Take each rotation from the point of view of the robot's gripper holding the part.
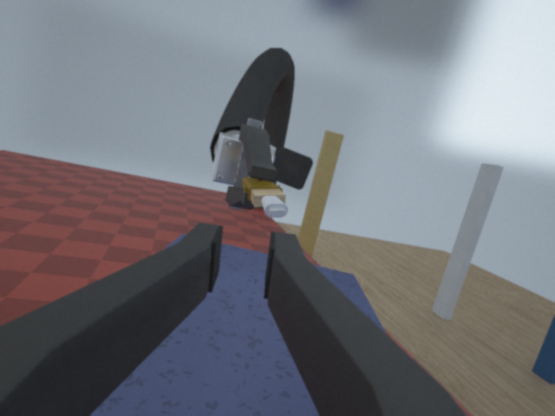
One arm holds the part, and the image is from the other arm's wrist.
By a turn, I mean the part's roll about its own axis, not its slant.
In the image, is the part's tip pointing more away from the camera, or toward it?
toward
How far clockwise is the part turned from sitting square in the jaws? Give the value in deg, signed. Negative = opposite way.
12
